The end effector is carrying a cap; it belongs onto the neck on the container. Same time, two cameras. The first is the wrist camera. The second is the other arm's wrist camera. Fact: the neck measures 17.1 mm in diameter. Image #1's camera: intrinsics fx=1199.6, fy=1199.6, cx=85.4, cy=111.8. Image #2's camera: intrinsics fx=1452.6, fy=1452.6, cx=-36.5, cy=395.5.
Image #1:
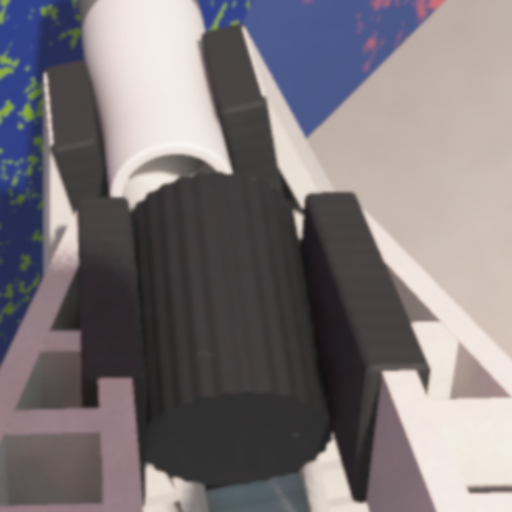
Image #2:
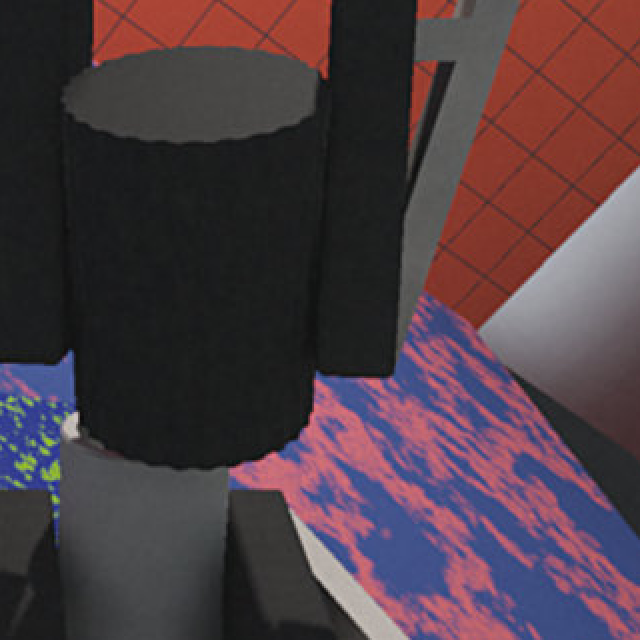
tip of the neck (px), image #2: [146, 428]
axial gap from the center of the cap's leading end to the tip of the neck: 4.0 mm
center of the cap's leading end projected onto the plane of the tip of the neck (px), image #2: [190, 441]
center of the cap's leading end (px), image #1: [209, 225]
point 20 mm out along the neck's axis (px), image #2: [155, 234]

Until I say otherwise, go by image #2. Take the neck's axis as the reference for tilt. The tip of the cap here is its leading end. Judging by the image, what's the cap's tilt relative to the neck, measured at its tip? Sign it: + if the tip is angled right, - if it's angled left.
3°

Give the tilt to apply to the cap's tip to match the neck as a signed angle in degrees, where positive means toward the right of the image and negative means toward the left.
-3°

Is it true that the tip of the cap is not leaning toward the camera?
Yes

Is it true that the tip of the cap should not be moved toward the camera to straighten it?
No

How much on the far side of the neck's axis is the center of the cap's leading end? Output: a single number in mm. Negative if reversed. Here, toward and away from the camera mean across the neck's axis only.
-2.8

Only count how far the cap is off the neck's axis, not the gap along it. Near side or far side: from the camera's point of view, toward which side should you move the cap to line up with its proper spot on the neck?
Far side
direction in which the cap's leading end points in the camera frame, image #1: [-0.02, -0.73, 0.68]
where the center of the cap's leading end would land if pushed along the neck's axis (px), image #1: [205, 207]
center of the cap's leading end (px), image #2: [192, 402]
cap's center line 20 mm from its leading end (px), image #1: [225, 353]
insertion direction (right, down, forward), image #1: [-0.06, -0.56, 0.83]
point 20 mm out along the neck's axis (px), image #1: [191, 294]
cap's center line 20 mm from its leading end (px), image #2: [193, 215]
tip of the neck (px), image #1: [173, 194]
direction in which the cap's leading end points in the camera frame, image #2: [0.08, 0.84, 0.53]

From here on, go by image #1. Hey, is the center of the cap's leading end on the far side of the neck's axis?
yes

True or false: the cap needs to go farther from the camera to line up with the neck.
False
